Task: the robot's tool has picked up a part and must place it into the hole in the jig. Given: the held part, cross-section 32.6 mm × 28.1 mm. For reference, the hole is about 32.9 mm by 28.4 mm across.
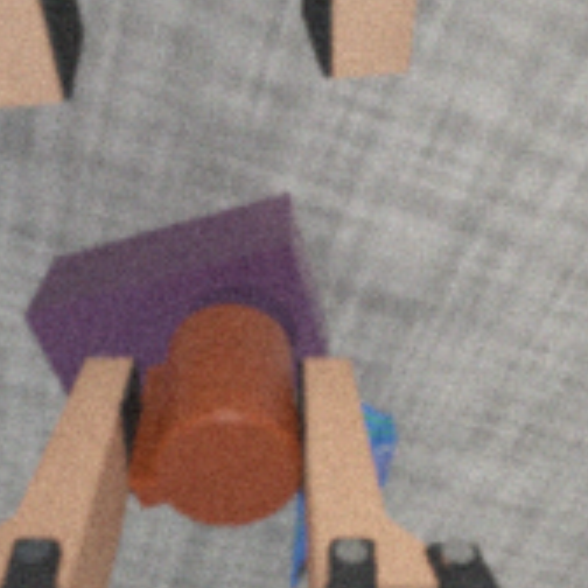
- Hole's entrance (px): (240, 335)
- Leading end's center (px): (229, 356)
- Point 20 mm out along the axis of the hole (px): (237, 379)
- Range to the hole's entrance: 19.7 cm
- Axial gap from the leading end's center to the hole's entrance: 19.0 mm
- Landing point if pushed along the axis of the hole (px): (233, 316)
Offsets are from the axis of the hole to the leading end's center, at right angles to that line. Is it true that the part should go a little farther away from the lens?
Yes
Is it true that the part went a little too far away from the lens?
No
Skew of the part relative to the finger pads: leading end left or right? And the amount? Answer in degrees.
Left, 2°
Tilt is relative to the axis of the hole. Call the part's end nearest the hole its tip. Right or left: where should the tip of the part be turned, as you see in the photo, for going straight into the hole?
right
